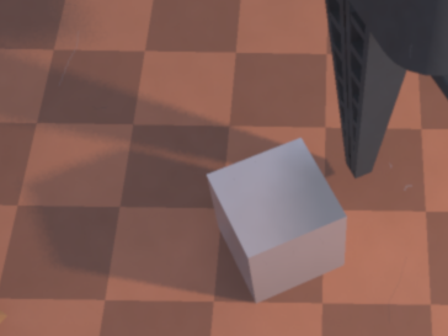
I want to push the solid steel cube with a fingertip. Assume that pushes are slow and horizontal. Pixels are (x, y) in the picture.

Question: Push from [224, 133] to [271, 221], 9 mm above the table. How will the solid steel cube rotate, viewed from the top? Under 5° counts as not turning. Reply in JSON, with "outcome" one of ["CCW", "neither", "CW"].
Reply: {"outcome": "neither"}
